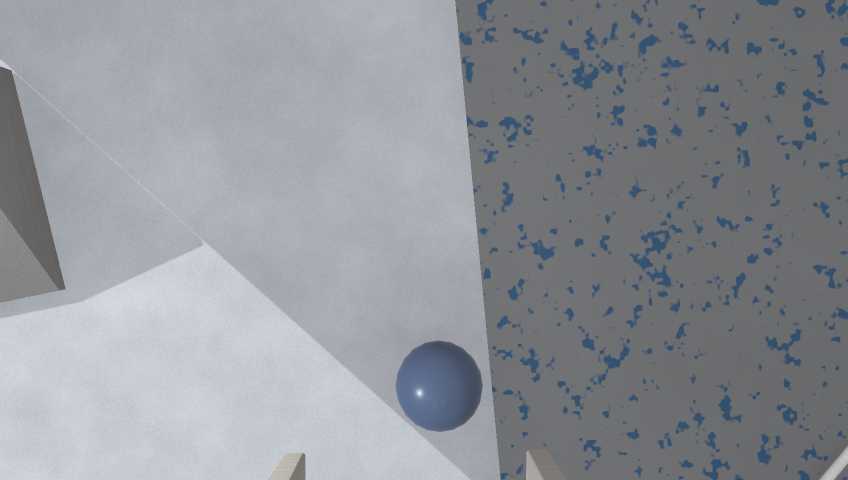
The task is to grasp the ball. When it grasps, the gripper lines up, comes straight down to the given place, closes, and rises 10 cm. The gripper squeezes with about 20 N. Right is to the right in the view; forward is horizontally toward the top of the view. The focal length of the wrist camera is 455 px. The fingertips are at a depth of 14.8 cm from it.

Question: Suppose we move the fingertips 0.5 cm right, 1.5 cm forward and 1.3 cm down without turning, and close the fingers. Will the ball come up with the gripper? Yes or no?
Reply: Yes

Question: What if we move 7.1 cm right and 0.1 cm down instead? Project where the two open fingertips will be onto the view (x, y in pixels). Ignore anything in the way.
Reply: [521, 464] and [736, 462]
